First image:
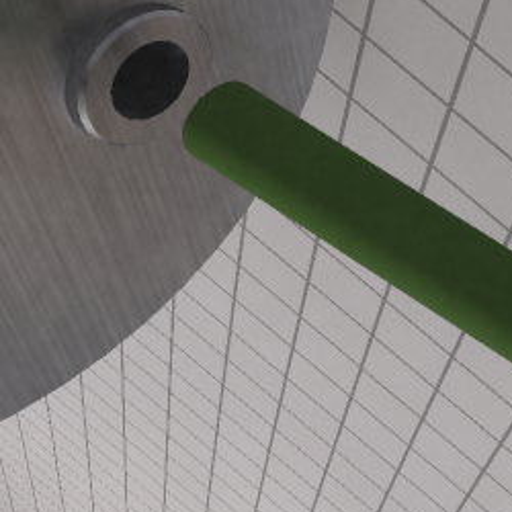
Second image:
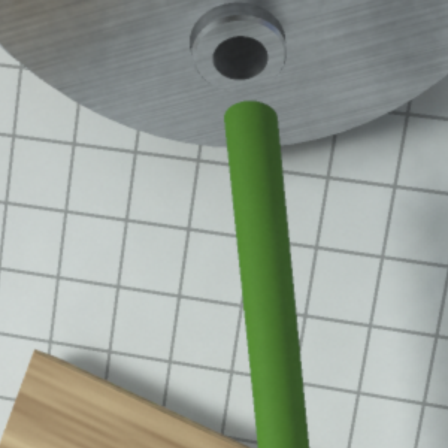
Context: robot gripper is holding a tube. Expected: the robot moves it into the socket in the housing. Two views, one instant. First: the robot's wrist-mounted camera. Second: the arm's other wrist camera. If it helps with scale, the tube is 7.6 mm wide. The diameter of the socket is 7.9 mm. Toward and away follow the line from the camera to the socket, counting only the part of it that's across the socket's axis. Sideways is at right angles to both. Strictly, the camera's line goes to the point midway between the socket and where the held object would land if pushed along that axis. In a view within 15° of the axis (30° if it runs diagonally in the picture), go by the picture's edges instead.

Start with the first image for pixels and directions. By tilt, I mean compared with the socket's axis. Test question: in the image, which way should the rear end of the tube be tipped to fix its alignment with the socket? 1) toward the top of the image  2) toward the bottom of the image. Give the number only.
1
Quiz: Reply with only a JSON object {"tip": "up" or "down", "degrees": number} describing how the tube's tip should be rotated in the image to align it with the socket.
{"tip": "down", "degrees": 2.1}
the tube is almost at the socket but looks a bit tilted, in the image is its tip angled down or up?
its tip is angled up.
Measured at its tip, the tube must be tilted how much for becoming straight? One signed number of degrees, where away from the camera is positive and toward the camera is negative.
+3.6°
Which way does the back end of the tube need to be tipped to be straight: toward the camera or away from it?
The back end needs to be tipped toward the camera.
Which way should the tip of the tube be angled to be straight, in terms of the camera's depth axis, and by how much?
Away from the camera, 3.6°
